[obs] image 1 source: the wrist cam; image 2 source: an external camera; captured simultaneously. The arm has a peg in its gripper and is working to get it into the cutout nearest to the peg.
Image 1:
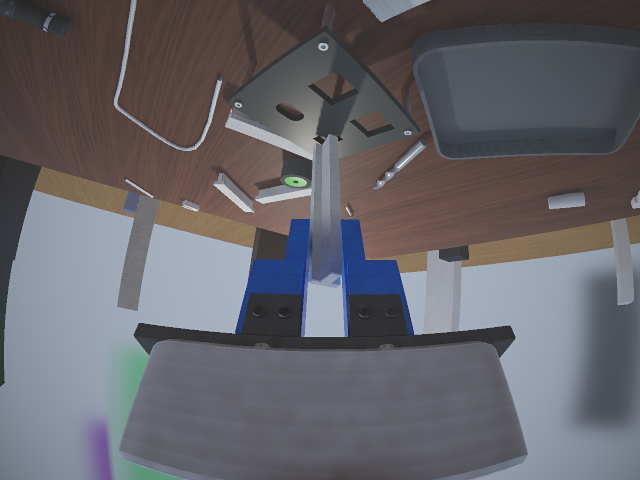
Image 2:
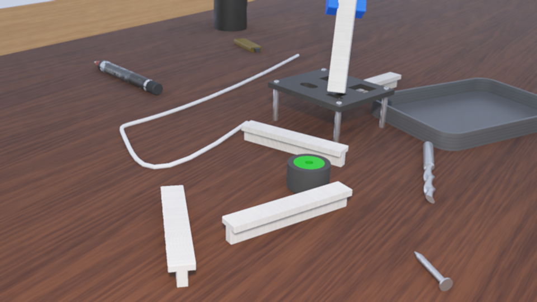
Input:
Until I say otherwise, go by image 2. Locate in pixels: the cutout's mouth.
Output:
(338, 95)
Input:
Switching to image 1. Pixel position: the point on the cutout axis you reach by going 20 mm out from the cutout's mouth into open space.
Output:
(327, 167)
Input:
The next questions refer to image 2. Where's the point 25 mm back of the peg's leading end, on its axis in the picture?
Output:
(341, 63)
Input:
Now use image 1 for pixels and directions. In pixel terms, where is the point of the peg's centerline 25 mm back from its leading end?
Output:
(328, 170)
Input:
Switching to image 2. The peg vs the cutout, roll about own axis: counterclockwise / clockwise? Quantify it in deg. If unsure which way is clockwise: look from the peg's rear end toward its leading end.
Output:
25° counterclockwise
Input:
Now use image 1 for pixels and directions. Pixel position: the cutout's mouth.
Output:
(330, 140)
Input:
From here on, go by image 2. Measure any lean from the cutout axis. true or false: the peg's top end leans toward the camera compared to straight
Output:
false
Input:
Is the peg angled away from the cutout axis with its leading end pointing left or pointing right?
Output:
Left
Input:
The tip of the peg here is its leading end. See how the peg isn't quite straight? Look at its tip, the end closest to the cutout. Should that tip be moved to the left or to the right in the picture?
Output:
Right
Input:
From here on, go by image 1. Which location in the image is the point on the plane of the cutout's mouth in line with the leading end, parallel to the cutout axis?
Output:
(328, 140)
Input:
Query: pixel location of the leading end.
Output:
(328, 143)
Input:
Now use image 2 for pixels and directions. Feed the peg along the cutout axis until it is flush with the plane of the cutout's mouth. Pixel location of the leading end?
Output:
(337, 95)
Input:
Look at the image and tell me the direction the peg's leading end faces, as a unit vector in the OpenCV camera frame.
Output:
[-0.11, 0.99, 0.11]
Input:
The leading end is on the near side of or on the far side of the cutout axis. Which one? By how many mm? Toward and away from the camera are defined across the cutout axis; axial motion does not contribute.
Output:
0 mm
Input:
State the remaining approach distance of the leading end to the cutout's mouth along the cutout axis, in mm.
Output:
2 mm
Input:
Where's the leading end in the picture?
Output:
(337, 92)
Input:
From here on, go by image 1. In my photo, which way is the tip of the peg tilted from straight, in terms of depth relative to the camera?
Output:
Away from the camera
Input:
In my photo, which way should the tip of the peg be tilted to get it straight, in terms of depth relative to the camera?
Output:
Toward the camera
